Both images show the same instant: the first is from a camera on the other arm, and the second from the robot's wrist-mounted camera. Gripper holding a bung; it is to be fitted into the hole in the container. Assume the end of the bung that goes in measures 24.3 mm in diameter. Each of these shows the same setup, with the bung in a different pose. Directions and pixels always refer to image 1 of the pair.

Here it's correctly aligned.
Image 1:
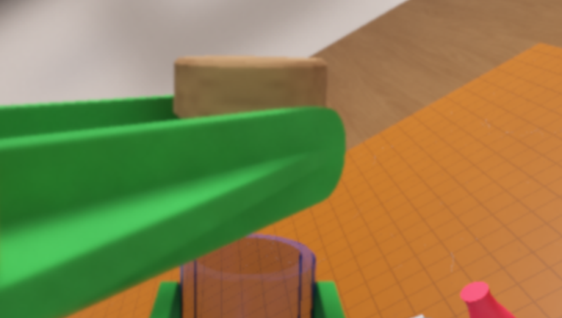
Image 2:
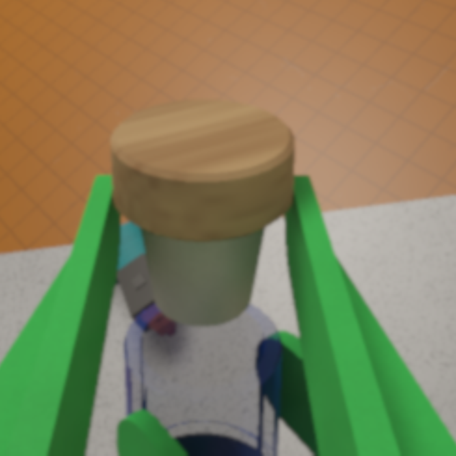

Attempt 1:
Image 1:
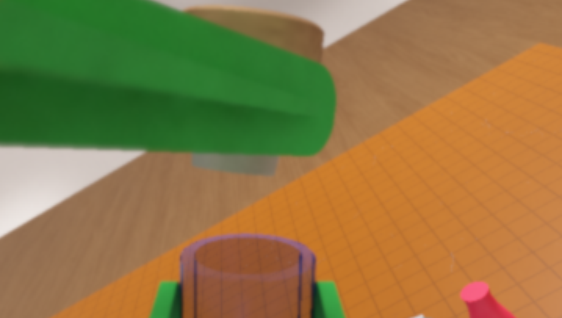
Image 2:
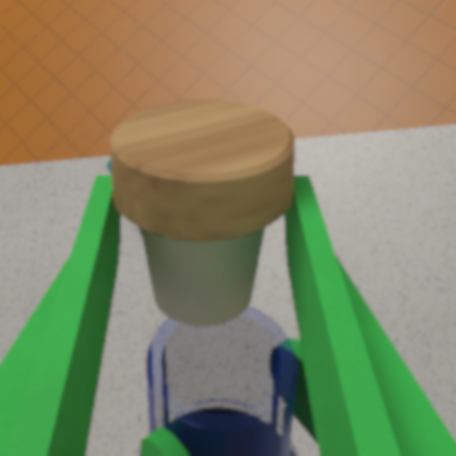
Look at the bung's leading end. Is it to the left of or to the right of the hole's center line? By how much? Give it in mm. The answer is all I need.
left, 3.7 mm
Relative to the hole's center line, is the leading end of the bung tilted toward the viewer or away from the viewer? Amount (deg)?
toward, 9°
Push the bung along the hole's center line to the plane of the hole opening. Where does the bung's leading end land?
(232, 251)
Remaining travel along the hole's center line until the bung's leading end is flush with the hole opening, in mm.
19.7 mm
